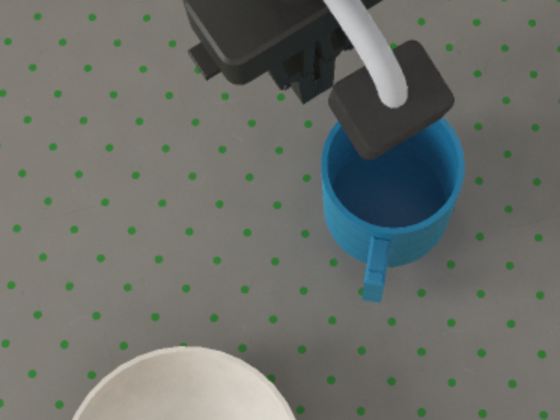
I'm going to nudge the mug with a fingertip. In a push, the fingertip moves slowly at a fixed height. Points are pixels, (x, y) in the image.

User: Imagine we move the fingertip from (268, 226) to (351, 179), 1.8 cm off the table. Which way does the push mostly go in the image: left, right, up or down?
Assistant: right

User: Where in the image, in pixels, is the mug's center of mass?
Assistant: (387, 198)

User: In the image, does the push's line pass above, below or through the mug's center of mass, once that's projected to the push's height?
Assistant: Above it

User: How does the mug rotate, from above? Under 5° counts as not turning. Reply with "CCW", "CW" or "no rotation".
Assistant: CW
